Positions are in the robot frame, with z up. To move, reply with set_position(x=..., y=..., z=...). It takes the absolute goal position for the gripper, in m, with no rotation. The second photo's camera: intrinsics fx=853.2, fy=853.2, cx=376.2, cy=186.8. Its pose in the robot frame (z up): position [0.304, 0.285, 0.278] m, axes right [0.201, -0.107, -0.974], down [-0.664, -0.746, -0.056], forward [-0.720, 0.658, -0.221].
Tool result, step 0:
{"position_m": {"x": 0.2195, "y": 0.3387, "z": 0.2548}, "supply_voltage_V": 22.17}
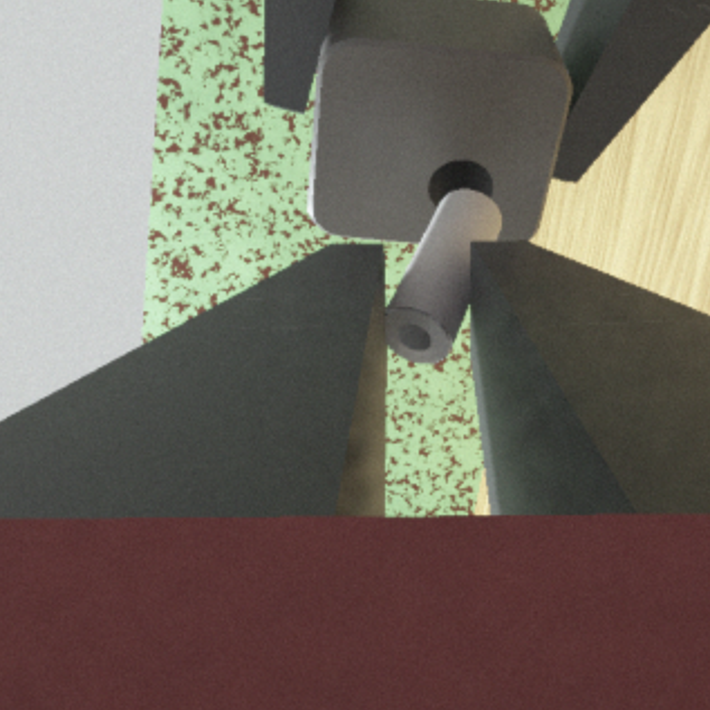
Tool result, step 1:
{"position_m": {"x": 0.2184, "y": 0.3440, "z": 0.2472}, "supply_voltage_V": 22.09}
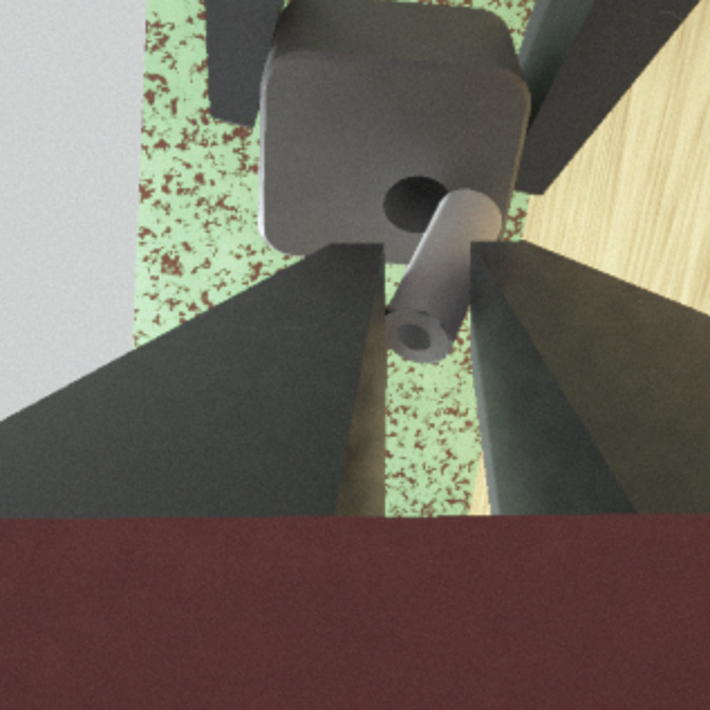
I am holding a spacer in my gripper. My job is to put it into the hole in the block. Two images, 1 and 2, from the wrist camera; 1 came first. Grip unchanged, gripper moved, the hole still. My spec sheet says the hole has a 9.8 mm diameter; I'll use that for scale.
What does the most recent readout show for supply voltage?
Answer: 22.09 V
